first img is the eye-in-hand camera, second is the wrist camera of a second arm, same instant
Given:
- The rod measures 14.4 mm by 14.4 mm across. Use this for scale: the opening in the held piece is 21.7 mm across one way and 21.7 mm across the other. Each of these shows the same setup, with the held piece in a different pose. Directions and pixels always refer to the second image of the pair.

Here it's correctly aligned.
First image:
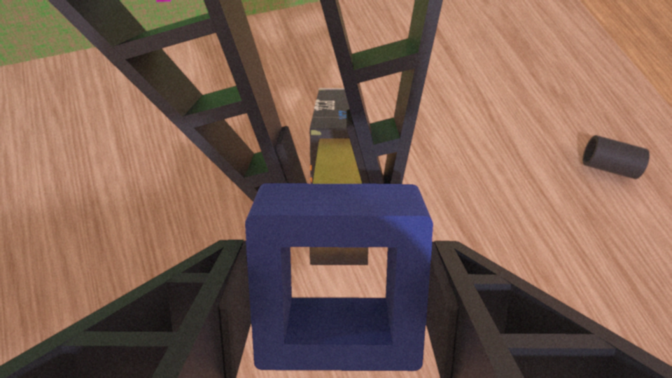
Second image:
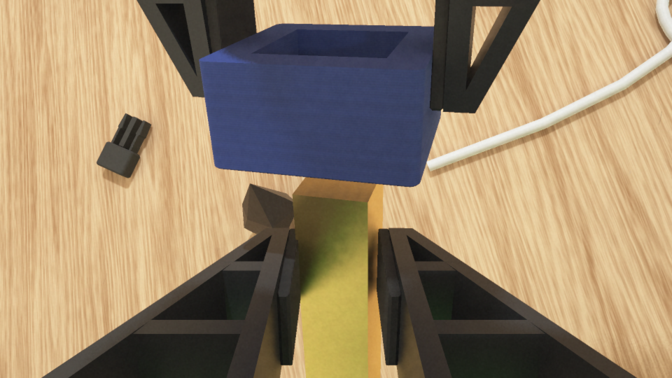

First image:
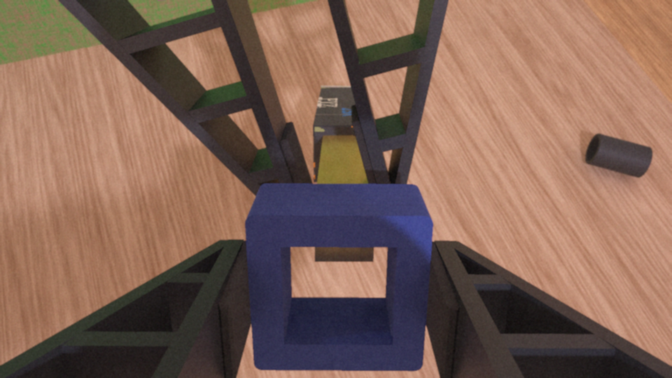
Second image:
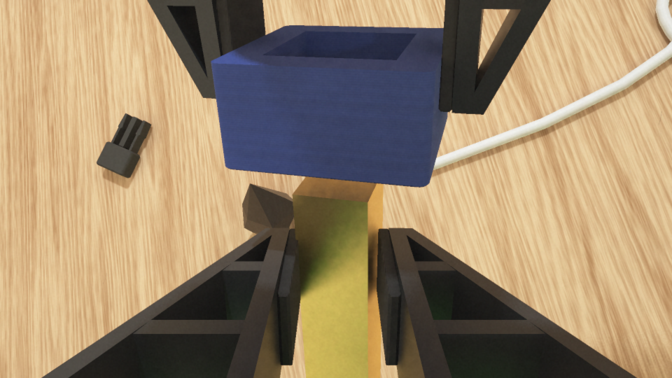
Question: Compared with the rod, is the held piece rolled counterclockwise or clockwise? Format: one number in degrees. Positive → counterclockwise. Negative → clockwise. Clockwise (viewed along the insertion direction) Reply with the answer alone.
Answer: 0

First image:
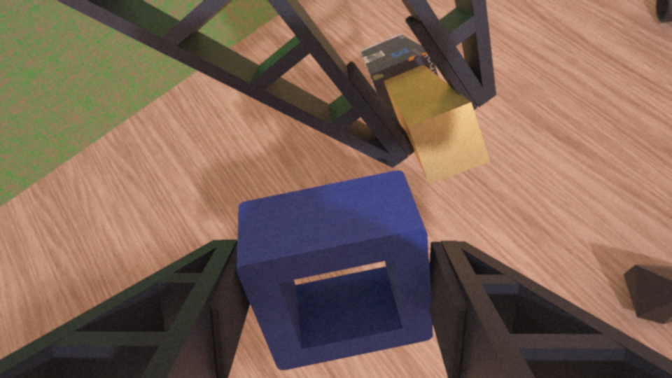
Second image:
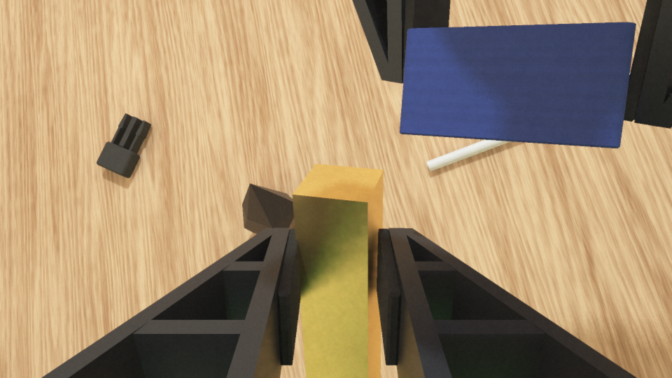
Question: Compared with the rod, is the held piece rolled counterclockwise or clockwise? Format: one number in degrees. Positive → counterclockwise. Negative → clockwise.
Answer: -12
